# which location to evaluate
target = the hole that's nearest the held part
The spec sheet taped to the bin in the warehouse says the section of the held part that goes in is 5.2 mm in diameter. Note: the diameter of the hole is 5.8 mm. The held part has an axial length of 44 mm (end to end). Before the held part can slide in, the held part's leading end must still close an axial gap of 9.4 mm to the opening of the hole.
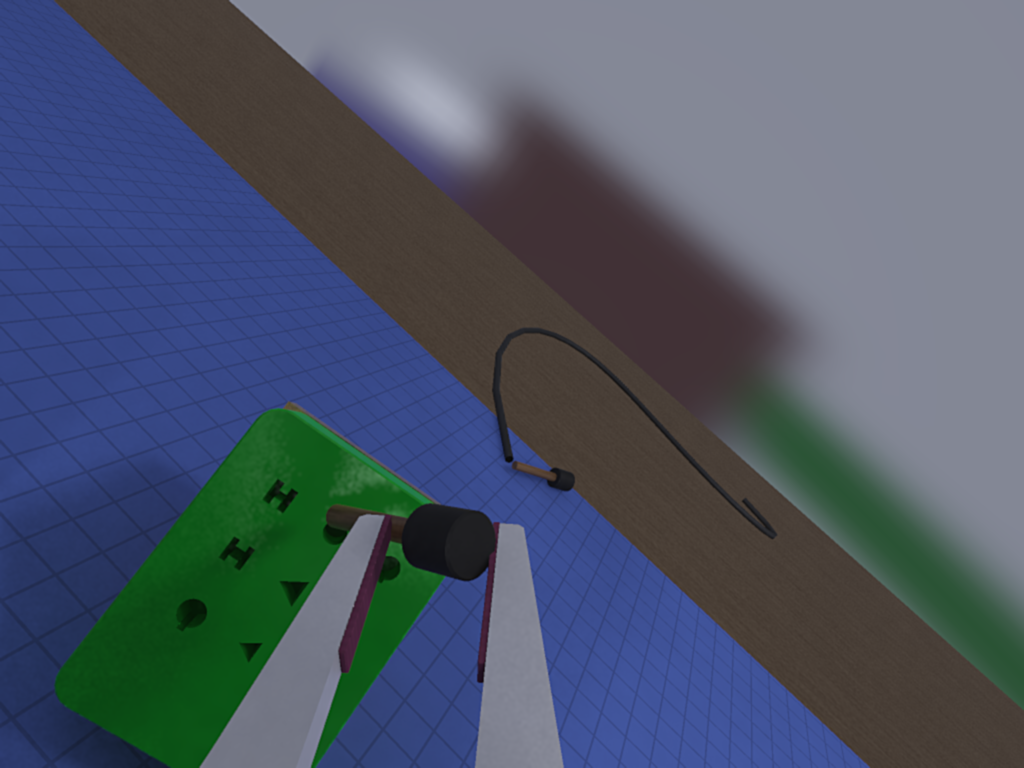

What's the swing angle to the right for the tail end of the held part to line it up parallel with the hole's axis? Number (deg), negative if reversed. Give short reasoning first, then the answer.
Leading end at (336, 515)
30 mm back along its center line: (421, 534)
If it were straight, that would be at (328, 539)
The difference has a component of 93.6 px to the right
At about 5.54 px/mm, that's 93.6 / 5.54 = 16.9 mm
Its tail end leans asin(16.9 / 30) = 34° that way, so its leading end points to the left
Answer: -34
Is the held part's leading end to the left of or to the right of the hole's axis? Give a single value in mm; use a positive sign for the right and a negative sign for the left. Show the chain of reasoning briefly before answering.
Leading end at (336, 515), hole at (335, 532)
Gap along the axis ≈ 9.4 mm
Pushed straight in, it lands at (338, 510)
Its miss has a component of 2.5 px to the right
Scale that way ≈ 4.36 px/mm
Offset = 2.5 / 4.36 = 0.6 mm
Answer: 0.6
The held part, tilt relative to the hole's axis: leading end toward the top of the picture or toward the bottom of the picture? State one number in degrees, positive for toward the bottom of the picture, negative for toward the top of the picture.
-1
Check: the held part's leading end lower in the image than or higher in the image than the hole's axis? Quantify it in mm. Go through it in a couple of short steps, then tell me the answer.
Leading end at (336, 515), hole at (335, 532)
Gap along the axis ≈ 9.4 mm
Pushed straight in, it lands at (338, 510)
Its miss has a component of 22.2 px toward the top of the picture
Scale that way ≈ 4.25 px/mm
Offset = 22.2 / 4.25 = 5.2 mm
Answer: 5.2 mm higher
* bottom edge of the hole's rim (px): (334, 544)
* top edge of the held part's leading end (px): (336, 504)
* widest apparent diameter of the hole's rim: 26 px
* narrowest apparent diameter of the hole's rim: 24 px
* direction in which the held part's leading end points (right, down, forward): [-0.73, 0.02, 0.68]
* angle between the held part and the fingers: 57°
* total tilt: 34°
